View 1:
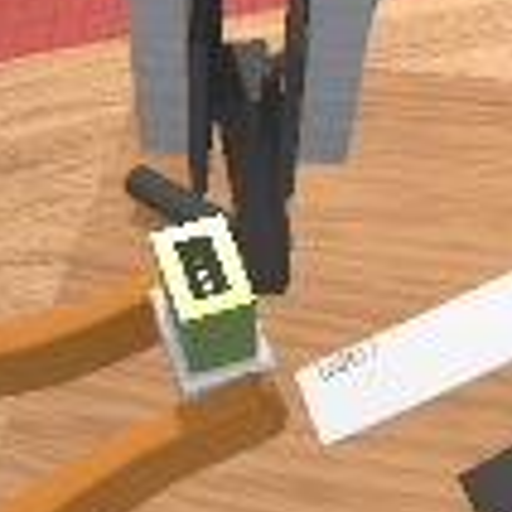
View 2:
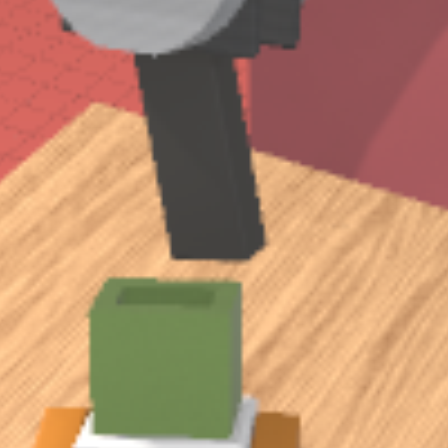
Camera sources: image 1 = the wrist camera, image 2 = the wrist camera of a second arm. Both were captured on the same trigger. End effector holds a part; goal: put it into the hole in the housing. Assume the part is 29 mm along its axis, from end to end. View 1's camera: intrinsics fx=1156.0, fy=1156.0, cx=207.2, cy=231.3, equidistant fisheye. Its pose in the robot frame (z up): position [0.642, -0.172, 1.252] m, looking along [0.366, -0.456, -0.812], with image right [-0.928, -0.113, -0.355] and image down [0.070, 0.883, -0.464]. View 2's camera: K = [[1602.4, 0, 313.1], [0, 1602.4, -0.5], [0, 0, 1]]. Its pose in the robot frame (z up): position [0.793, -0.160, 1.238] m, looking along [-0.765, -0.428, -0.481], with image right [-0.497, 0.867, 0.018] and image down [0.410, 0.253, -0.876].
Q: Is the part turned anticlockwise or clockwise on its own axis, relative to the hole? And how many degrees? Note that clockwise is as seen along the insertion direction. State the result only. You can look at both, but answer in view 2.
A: 22 deg clockwise
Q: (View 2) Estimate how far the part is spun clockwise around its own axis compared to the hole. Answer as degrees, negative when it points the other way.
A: 22
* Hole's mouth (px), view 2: (166, 295)
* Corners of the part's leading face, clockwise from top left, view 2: (170, 260), (192, 243), (268, 245), (248, 263)
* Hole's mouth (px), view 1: (201, 266)
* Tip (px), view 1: (271, 267)
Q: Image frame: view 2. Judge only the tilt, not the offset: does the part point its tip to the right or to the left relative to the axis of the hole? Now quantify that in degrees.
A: 9 deg right
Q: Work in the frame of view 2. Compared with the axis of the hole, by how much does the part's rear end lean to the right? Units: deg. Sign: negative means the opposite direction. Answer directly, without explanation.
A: -9
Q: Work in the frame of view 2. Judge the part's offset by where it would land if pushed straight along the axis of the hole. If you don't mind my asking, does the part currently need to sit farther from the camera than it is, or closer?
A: closer
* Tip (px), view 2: (219, 253)
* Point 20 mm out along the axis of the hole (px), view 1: (186, 156)
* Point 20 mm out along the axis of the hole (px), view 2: (163, 95)
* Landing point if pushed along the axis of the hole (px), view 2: (219, 270)
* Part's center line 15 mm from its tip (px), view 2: (193, 111)
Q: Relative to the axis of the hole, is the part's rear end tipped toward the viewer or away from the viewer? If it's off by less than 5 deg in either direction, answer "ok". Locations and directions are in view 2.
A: ok
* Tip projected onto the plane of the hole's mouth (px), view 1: (271, 276)
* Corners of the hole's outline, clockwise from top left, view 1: (172, 242), (209, 231), (232, 291), (193, 302)
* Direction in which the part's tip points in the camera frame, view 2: [0.16, 0.97, 0.20]
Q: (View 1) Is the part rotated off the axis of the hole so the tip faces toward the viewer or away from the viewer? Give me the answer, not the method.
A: Toward
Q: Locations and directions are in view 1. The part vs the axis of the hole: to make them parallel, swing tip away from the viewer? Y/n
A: Yes
